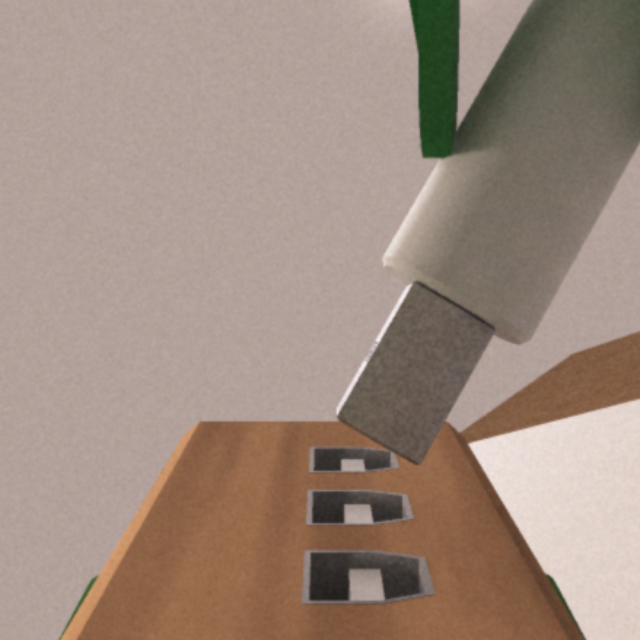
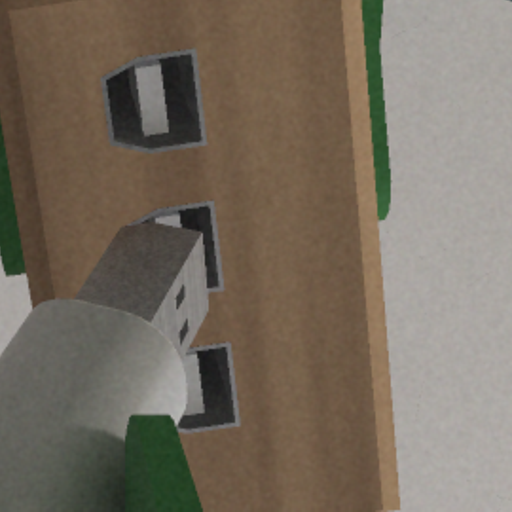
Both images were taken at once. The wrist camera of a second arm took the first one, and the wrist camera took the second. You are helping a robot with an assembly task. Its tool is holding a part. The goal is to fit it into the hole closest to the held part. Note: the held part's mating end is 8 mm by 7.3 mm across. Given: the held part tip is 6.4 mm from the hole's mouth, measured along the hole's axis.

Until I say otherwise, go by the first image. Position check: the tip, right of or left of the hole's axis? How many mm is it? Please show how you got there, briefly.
Tip at x=375, y=438, hole at x=358, y=506
Gap along the axis ≈ 6.4 mm
Pushed straight in, it lands at x=375, y=519
Its miss has a component of 16.7 px right
Scale that way ≈ 12.55 px/mm
Offset = 16.7 / 12.55 = 1.3 mm
=> Right, 1.3 mm
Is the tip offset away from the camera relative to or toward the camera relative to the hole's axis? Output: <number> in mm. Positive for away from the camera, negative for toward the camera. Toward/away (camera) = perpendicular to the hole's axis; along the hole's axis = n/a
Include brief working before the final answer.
The first image: tip at x=375, y=438, hole at x=358, y=506
The second image: tip at x=165, y=260, hole at x=172, y=252
Let g be the gap along the axis, d the offset away from the first image's camera, and s the offset to the right in the first image
s ≈ 1.3 mm
In the first image it looks 5.1 mm out along the axis: 0.95 g + 0.3 d = 5.1
In the second image it looks 0.5 mm out along the axis: 0.51 g + 0.84 d - 0.15 s = 0.5
Solving: g = 6.3 mm, d = -3.0 mm
=> -3.0
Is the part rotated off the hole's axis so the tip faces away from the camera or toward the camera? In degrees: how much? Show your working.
If it were straight, the part would be seen about 76° from end-on
It's seen about 86° from end-on
Its tail end leans 86 - 76 = 10° away from the camera, so its tip points toward the camera
=> Toward, 10°
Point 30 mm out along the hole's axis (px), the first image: x=359, y=137
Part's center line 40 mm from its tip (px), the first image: x=617, y=11
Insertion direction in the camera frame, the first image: [0.00, 1.00, 0.01]
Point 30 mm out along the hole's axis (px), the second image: x=238, y=483
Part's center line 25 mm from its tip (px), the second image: x=31, y=486
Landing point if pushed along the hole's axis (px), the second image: x=155, y=223
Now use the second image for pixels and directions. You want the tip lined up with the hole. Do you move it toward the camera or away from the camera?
Away
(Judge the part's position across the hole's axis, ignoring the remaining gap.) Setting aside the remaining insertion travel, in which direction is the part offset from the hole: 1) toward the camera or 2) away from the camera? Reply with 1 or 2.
1
